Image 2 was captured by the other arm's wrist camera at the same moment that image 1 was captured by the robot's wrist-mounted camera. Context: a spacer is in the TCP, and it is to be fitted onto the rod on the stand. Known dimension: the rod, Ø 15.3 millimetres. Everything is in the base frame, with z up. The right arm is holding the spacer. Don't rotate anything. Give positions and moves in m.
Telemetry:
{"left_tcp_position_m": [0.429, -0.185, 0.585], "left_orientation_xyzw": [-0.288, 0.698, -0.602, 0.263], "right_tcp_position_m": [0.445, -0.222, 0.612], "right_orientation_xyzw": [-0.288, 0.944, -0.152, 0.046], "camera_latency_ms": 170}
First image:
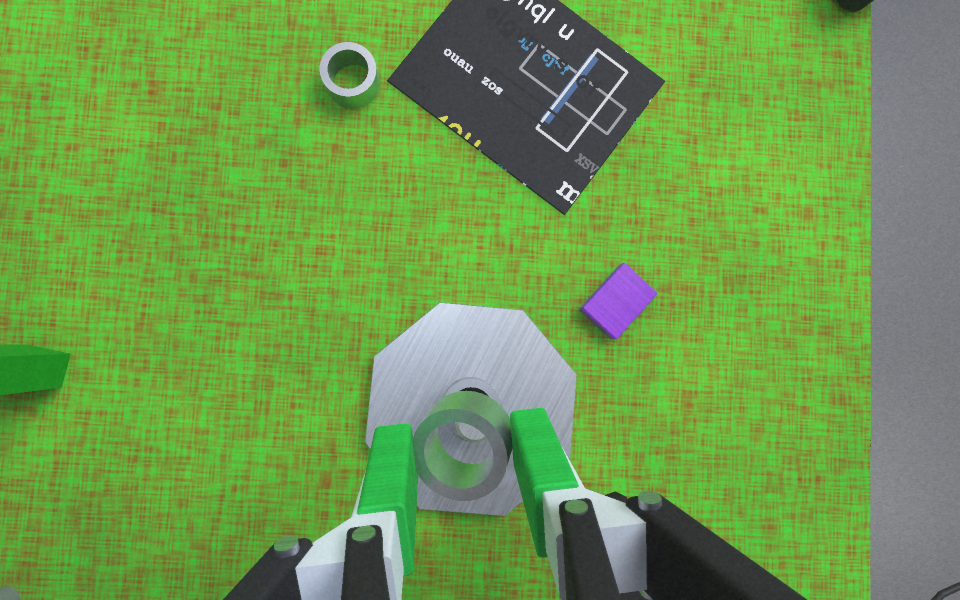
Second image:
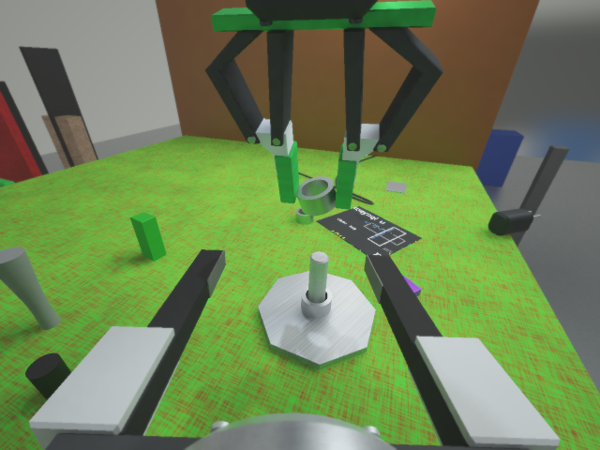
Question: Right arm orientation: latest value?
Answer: [-0.288, 0.944, -0.152, 0.046]
